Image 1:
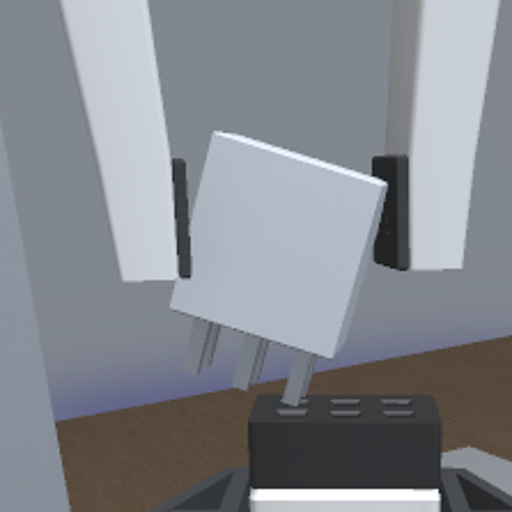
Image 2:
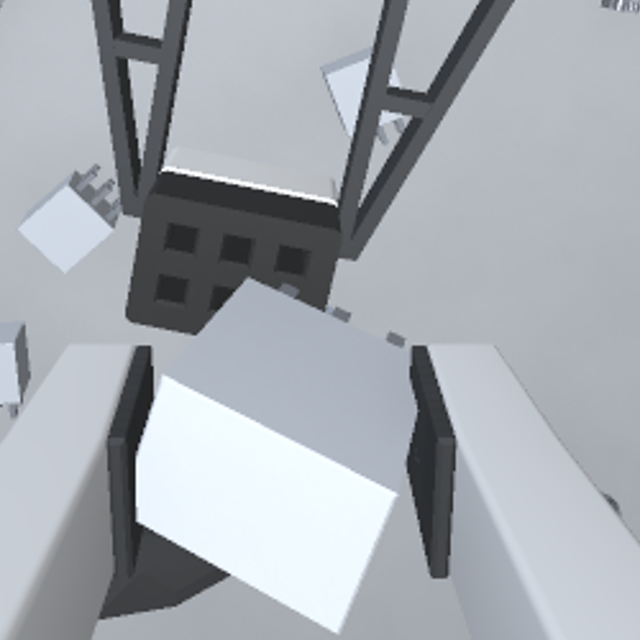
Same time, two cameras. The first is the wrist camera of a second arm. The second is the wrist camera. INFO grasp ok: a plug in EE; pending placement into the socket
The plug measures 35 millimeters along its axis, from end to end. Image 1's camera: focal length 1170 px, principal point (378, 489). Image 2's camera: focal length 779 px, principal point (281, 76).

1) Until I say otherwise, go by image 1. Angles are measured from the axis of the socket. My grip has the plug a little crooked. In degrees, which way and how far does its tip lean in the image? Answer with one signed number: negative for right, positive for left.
16°
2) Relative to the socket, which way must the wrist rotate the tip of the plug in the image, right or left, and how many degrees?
Right, 16 degrees
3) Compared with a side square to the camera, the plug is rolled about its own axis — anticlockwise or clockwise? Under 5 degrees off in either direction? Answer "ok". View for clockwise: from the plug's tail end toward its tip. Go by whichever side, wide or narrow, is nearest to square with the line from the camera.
clockwise
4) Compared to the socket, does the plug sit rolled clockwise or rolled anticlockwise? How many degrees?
clockwise, 6 degrees
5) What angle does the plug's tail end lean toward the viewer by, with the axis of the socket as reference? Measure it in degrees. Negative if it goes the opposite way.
1
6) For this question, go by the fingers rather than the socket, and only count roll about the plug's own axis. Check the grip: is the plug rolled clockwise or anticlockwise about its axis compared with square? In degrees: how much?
clockwise, 19 degrees
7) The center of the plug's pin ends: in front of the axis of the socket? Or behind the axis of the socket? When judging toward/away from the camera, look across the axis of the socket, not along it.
behind
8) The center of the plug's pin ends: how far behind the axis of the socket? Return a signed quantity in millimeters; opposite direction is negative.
5.9
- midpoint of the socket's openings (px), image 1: (345, 408)
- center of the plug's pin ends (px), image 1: (245, 382)
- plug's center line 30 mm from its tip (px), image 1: (297, 192)
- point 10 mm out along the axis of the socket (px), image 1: (345, 342)
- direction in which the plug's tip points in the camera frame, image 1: [-0.29, 0.92, 0.27]
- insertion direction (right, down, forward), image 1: [-0.01, 0.96, 0.28]
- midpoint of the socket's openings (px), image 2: (232, 277)
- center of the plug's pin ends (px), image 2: (331, 341)
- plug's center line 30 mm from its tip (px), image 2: (265, 472)
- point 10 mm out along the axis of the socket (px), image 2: (225, 312)
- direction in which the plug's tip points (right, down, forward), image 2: [0.29, -0.13, 0.95]
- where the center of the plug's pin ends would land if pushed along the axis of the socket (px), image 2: (331, 331)
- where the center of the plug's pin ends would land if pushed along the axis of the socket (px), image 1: (245, 400)
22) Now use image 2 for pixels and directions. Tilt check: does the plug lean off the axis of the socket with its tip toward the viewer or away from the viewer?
away
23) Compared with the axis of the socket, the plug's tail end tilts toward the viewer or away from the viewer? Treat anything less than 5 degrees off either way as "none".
none
